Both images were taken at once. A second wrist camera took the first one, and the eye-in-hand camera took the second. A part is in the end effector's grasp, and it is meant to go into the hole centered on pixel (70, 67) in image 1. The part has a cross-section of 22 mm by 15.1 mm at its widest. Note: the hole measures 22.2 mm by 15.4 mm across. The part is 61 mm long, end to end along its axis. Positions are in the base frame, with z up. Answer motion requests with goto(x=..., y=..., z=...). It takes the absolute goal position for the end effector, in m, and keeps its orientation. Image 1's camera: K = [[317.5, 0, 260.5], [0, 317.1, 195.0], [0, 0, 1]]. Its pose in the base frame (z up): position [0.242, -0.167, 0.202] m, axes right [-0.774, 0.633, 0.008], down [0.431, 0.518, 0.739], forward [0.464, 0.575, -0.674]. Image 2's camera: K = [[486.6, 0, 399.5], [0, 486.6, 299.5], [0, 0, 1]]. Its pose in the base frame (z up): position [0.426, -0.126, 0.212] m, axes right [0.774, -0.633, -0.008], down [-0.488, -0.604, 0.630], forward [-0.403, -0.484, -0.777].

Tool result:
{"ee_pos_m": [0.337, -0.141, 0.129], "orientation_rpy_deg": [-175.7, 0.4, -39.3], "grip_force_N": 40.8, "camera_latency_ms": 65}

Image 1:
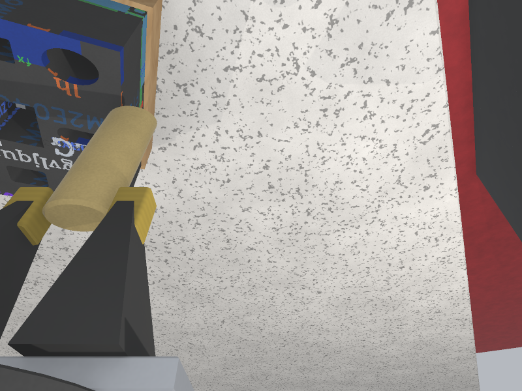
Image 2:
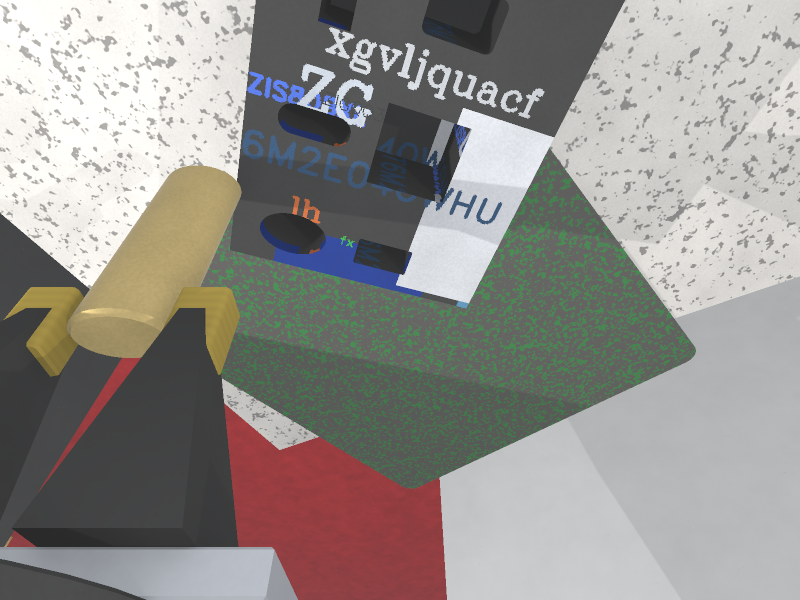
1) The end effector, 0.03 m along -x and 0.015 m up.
goto(x=0.307, y=-0.141, z=0.144)

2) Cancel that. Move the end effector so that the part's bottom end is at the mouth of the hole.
goto(x=0.341, y=-0.171, z=0.121)
